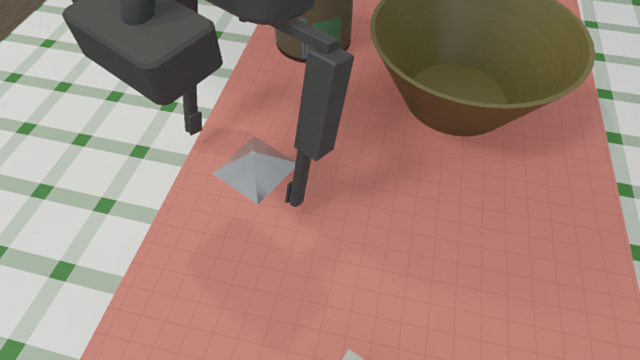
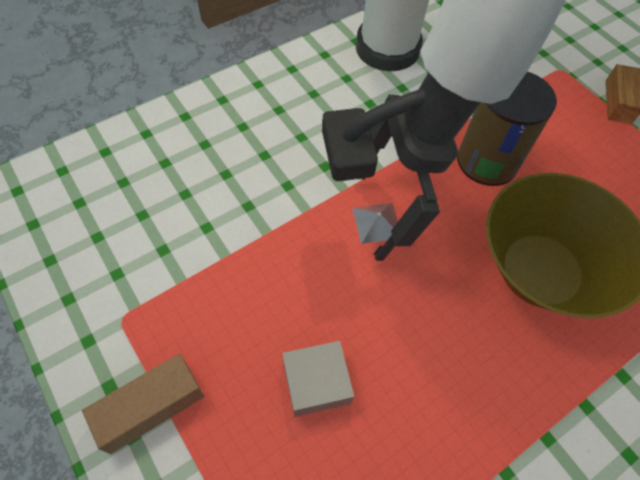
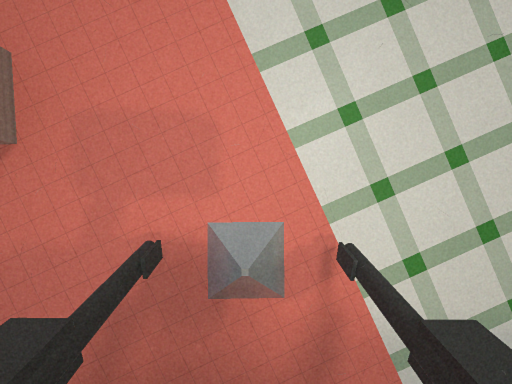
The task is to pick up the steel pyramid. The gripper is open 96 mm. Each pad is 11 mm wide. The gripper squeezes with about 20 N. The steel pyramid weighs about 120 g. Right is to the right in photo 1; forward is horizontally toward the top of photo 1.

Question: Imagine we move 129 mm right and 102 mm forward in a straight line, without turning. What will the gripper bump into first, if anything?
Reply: The bowl
